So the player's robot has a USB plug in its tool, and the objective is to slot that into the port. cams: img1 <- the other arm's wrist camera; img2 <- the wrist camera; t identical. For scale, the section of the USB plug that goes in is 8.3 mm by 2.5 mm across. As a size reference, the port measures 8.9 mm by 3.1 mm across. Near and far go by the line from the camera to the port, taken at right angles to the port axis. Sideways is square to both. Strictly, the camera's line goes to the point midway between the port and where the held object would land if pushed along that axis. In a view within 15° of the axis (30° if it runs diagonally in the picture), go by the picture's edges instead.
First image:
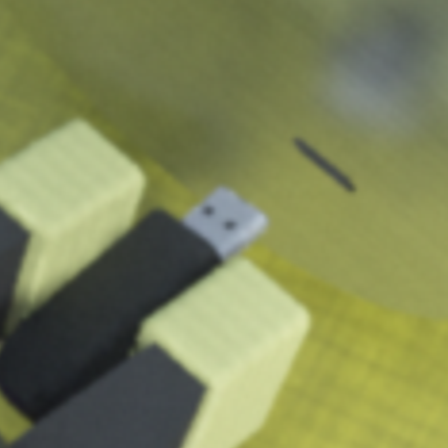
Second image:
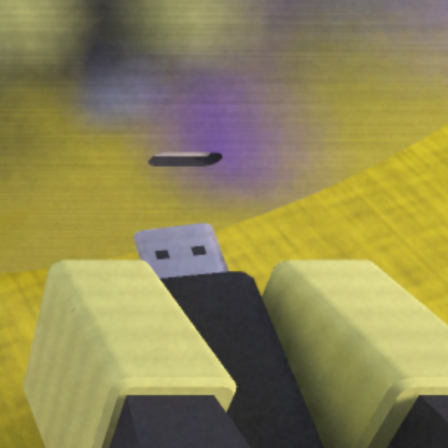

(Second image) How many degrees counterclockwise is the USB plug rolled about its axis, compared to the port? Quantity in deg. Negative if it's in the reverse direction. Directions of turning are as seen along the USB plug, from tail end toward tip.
25

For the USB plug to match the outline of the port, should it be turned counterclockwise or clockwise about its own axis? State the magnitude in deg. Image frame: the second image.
25 degrees clockwise

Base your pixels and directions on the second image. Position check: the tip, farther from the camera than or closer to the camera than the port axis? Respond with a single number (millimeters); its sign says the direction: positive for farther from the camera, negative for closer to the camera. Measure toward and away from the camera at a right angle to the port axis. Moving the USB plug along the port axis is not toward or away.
0

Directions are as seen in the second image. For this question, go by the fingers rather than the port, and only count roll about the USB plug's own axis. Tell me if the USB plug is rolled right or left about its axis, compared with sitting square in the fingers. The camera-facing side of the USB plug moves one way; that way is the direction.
Left

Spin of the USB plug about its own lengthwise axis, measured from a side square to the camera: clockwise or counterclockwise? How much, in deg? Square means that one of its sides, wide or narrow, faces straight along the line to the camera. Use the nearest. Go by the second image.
6 degrees clockwise

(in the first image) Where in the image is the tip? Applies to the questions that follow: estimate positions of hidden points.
(245, 206)

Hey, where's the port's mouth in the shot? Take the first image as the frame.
(324, 164)

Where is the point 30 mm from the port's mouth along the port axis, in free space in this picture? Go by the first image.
(126, 359)

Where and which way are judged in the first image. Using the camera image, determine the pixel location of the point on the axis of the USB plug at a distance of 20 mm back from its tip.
(105, 326)

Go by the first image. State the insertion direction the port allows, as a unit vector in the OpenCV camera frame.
[0.69, -0.70, 0.21]

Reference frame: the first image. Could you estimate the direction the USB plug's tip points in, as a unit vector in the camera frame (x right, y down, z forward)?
[0.73, -0.65, 0.19]

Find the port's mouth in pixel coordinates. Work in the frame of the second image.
(185, 159)

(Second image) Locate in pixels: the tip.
(171, 230)

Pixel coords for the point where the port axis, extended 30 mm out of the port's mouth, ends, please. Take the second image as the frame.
(316, 433)

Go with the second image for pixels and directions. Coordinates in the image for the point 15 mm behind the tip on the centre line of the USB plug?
(217, 364)

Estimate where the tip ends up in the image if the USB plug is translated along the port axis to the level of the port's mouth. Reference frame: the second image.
(146, 171)

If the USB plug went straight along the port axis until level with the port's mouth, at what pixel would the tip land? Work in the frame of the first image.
(297, 155)

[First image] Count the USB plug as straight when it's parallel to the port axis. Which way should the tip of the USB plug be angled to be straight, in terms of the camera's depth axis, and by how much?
Away from the camera, 2°

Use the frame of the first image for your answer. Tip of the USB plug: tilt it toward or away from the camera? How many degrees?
Away, 2°
